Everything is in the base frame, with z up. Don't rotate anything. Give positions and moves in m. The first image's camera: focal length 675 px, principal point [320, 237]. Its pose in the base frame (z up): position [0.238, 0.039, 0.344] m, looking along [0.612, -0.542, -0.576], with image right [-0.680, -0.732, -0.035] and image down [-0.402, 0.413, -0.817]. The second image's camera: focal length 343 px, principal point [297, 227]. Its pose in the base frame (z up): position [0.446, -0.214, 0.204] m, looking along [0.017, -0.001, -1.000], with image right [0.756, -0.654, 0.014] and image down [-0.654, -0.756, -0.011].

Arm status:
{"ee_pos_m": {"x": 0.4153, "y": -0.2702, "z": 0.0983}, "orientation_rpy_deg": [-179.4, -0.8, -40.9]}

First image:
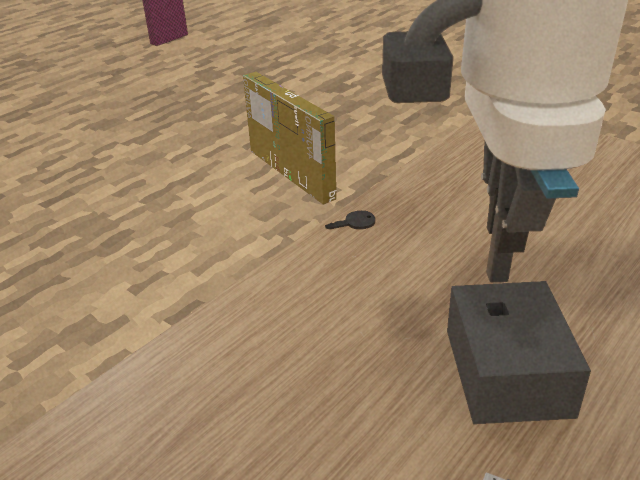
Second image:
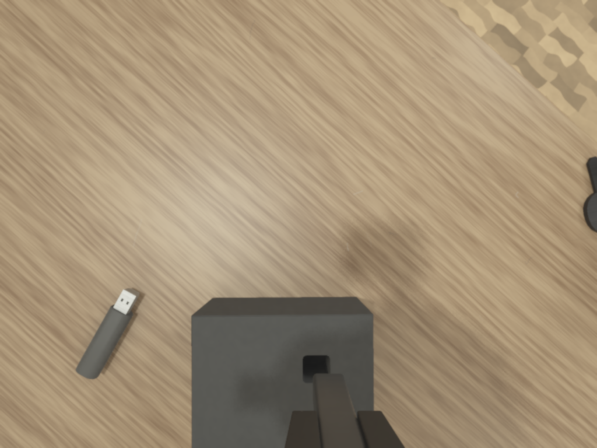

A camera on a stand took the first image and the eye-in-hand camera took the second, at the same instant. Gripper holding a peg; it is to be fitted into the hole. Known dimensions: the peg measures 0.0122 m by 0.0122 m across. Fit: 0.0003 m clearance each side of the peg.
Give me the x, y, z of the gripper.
{"x": 0.4153, "y": -0.2702, "z": 0.0983}
